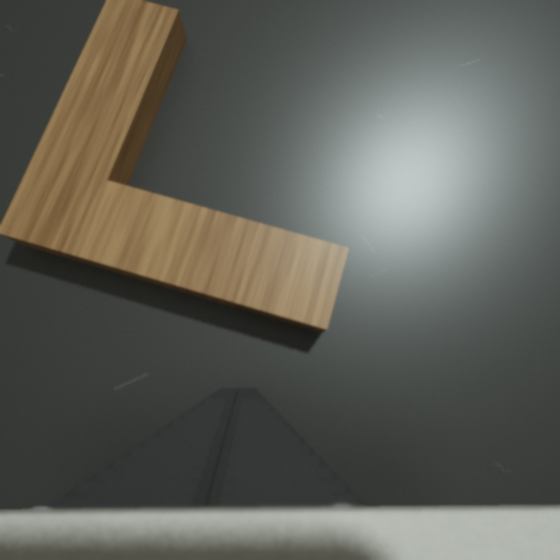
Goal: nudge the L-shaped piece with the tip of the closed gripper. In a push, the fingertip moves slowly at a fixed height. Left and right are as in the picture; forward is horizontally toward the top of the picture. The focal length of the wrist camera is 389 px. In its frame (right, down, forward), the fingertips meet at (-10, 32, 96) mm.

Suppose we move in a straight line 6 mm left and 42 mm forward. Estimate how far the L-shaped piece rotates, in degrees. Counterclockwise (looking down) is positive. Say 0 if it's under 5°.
16

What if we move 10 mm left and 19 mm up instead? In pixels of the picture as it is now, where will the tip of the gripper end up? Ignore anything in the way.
(178, 417)

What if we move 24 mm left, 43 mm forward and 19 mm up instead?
(128, 216)
